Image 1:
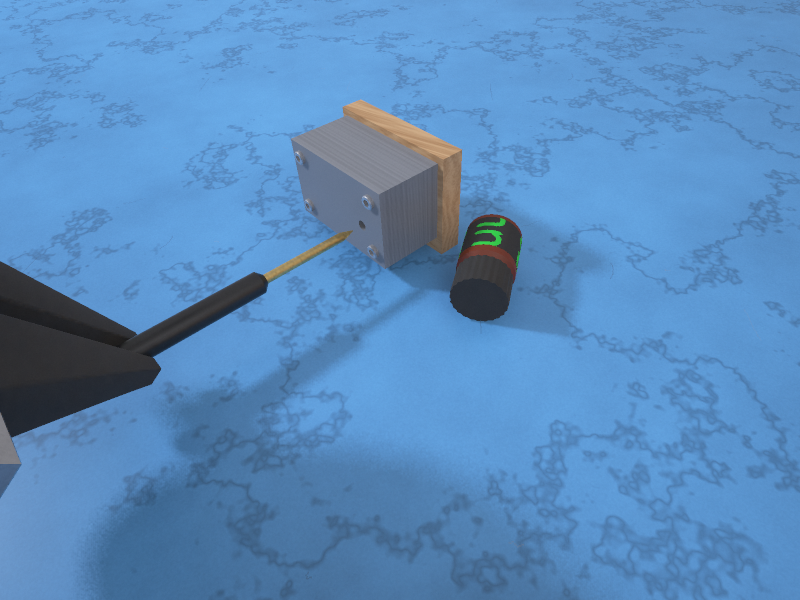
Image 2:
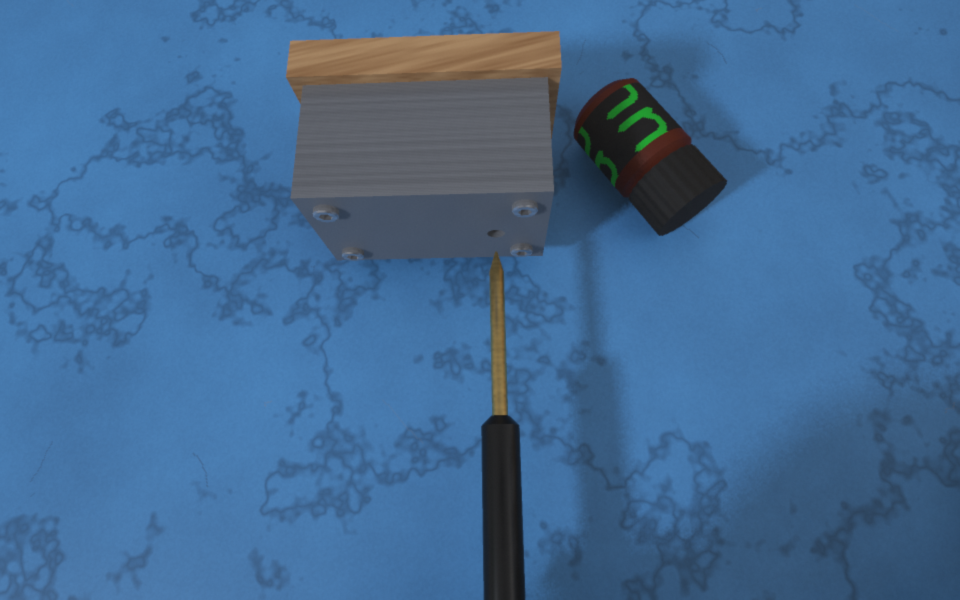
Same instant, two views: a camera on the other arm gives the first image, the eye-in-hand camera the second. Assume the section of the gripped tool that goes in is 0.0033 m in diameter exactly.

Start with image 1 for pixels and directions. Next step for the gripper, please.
It's lined up and straight, so push it straight in.
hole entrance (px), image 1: [362, 225]
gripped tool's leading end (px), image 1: [352, 230]
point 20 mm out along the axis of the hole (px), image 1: [316, 250]
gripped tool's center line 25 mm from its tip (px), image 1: [294, 263]
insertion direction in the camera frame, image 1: [0.74, -0.49, 0.46]
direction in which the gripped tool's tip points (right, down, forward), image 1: [0.73, -0.50, 0.46]
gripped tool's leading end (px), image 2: [496, 251]
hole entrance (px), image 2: [496, 233]
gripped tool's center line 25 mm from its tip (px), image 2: [498, 361]
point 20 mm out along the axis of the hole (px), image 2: [497, 318]
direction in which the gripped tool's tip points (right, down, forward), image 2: [-0.01, -0.95, 0.31]
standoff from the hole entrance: 0.0044 m
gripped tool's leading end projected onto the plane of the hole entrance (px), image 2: [495, 233]
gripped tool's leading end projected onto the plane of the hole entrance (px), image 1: [362, 225]
